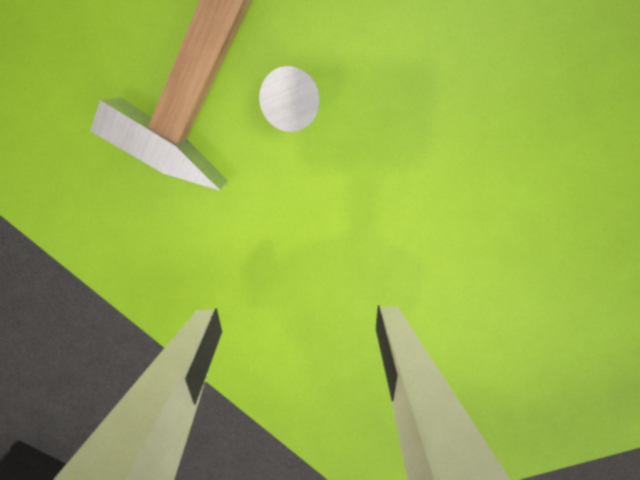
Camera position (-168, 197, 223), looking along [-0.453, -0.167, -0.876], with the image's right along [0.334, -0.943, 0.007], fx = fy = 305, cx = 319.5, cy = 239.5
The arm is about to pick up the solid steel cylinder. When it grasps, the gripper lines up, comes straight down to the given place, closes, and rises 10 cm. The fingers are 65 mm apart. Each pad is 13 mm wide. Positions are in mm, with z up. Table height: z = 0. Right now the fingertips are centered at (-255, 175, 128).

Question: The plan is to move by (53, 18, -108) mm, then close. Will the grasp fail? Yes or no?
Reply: Yes

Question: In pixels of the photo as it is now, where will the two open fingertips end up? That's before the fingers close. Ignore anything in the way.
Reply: (254, 134) and (356, 132)

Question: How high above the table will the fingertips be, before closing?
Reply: 20 mm

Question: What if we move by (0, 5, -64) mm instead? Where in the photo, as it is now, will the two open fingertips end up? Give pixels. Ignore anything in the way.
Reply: (241, 241) and (350, 239)

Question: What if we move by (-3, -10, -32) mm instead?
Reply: (255, 283) and (380, 281)

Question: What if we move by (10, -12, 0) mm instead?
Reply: (252, 309) and (412, 306)

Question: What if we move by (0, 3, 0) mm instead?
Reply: (213, 317) and (370, 314)
